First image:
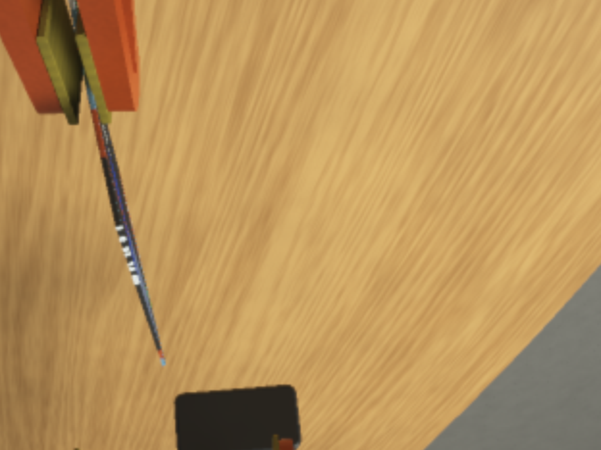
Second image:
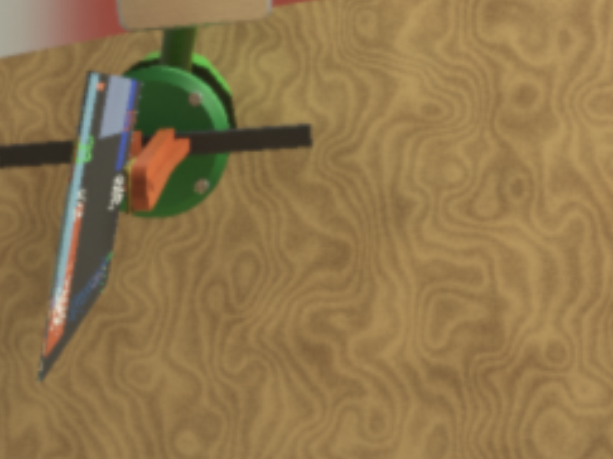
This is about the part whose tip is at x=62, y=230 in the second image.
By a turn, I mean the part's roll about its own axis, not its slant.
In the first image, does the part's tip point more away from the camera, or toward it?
away
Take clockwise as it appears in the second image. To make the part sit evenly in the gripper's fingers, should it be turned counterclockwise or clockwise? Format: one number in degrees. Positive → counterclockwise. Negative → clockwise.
+14
